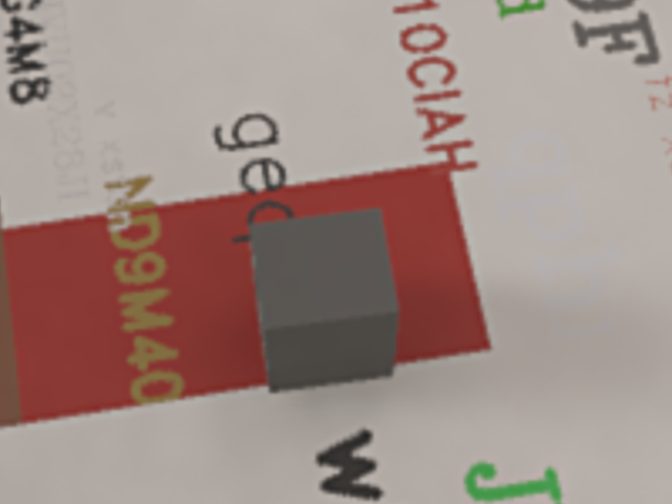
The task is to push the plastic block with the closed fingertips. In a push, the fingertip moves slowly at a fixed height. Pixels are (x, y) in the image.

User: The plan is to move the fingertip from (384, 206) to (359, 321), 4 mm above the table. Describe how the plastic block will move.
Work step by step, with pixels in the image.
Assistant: In the image, it goes mostly down.
The center of mass is at (323, 303). Projected to the push's height, it's at (323, 328).
The push's line passes right of the center of mass.
Pushing down, right of the center of mass, turns it clockwise.
Answer: It slides, and turns clockwise by about 40° (seen from above).
